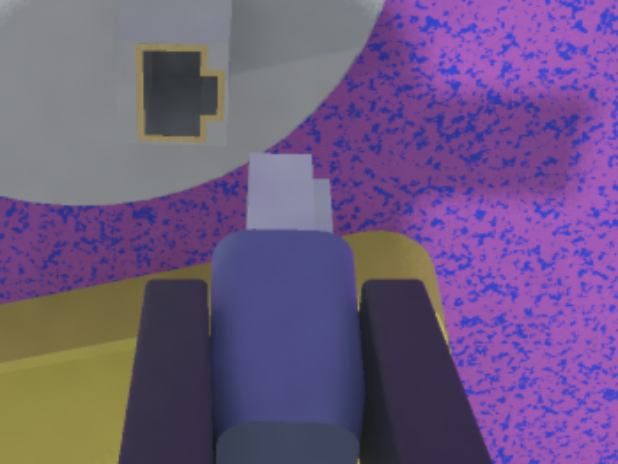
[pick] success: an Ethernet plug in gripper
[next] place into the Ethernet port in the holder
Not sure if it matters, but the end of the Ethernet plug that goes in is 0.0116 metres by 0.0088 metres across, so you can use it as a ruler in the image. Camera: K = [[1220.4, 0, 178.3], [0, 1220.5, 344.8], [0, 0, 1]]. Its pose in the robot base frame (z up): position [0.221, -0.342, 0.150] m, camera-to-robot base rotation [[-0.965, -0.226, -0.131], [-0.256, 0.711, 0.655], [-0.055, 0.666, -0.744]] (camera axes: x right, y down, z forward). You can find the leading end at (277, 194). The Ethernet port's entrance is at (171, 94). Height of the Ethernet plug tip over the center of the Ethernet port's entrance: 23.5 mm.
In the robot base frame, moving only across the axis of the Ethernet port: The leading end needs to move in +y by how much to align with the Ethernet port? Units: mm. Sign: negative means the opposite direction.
+4.9
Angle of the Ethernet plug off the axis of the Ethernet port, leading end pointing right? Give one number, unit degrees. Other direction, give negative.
-1
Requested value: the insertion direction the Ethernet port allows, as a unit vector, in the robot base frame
[0.00, 0.00, -1.00]
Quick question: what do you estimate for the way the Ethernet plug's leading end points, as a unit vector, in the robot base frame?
[0.04, -0.08, -1.00]
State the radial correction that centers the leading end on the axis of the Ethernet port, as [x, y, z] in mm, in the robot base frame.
[12.3, 4.9, 0.0]
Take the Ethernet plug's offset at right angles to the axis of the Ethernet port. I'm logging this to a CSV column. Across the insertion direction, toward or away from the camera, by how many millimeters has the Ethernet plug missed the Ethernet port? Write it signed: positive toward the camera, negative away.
1.9
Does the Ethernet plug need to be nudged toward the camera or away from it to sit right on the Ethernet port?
Away from it
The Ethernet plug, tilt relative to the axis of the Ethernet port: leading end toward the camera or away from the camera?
Toward
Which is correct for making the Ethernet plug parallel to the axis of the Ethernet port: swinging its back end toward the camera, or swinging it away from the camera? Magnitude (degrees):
5° toward
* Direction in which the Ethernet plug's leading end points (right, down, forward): [0.04, -0.73, 0.68]
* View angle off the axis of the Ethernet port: 30°
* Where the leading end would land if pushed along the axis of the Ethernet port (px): (276, 86)
